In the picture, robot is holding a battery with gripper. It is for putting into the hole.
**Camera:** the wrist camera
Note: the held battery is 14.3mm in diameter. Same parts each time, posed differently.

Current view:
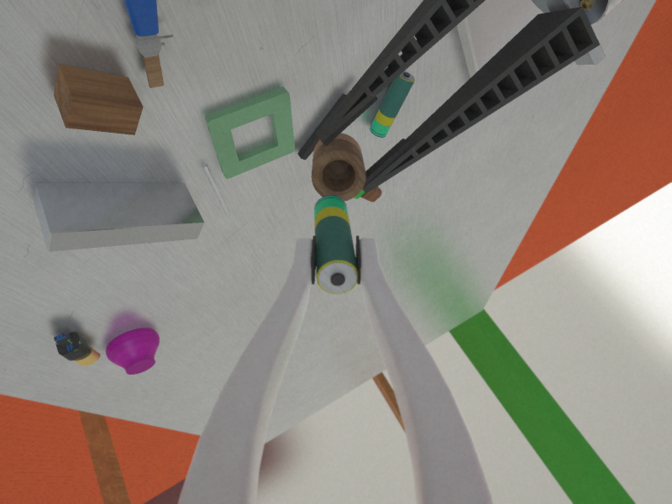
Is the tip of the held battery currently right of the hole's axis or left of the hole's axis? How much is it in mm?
left, 4.1 mm
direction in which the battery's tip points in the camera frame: [-0.06, -0.54, 0.84]

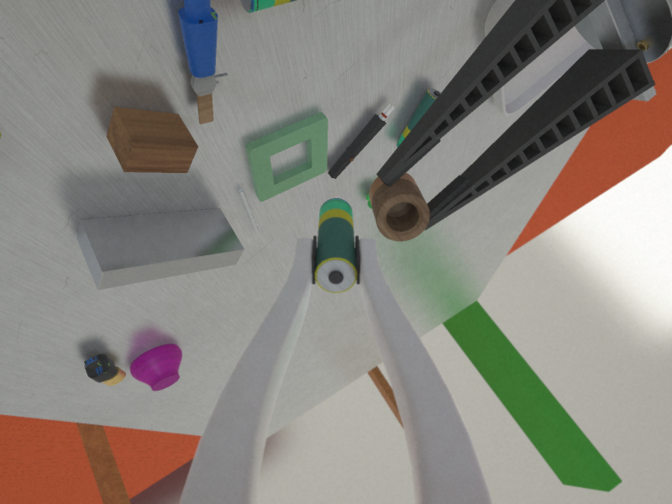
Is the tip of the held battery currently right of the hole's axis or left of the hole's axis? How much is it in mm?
left, 27.7 mm
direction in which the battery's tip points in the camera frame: [0.00, -0.50, 0.87]

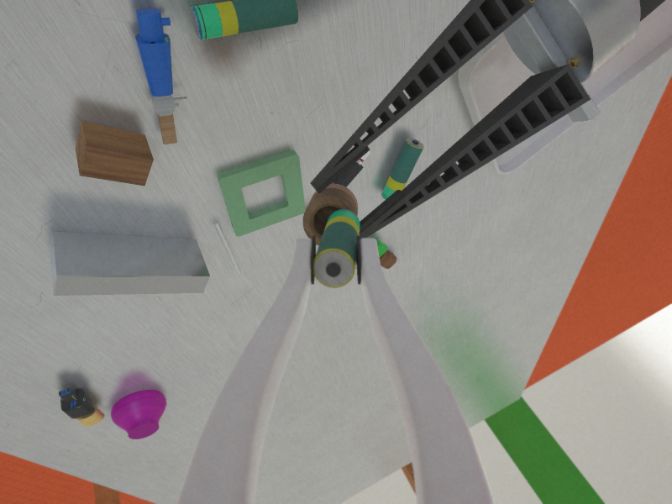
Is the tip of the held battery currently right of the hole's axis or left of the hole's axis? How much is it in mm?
right, 6.2 mm
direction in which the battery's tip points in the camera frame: [0.08, -0.35, 0.93]

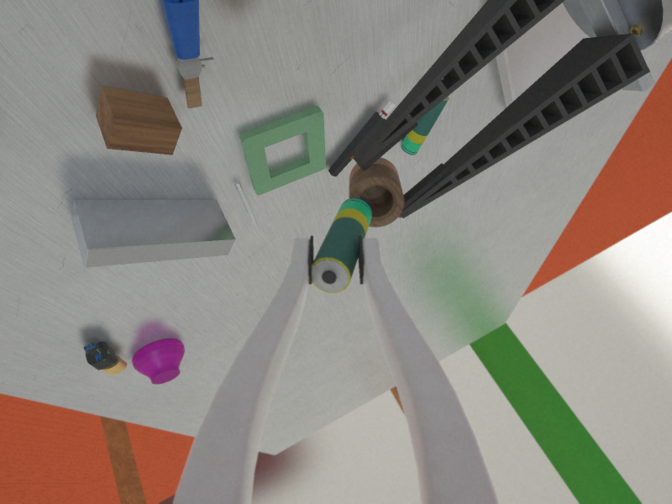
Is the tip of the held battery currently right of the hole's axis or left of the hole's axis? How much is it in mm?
left, 9.2 mm
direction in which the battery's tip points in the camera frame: [0.21, -0.50, 0.84]
